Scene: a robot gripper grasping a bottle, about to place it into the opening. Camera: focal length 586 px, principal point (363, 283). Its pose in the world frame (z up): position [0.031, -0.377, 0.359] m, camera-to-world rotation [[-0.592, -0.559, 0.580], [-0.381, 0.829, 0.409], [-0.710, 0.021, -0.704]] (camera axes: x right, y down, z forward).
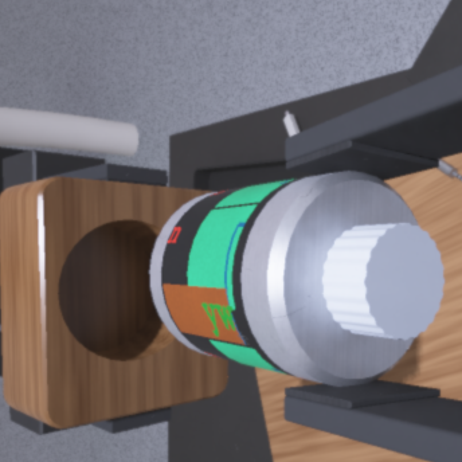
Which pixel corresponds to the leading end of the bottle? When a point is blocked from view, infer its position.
(226, 274)
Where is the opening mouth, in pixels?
(132, 290)
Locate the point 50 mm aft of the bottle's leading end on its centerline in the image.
(345, 279)
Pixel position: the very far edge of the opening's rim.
(193, 292)
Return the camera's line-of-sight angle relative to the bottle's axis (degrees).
30.0 deg
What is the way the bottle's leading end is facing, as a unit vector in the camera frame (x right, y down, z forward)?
[-0.68, -0.03, 0.73]
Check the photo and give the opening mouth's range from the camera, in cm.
22.1 cm
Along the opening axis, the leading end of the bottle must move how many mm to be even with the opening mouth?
60.3 mm
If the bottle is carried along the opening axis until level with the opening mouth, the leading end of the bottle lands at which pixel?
(122, 271)
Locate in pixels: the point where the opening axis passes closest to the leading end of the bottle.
(237, 298)
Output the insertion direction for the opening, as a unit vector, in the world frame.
[0.84, 0.53, 0.07]
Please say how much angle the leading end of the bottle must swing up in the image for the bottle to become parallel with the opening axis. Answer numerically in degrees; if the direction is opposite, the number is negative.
-0.5
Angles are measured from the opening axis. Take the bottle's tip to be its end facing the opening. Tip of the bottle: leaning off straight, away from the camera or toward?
Away
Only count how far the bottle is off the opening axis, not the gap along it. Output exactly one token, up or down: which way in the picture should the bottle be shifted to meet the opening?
down
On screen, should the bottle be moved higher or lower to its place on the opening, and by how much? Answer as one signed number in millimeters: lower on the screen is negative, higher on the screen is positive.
-6.5 mm
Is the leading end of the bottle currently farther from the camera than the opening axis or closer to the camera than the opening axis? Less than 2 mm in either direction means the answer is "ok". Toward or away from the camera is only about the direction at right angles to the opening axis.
closer
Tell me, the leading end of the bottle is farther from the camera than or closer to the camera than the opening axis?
closer
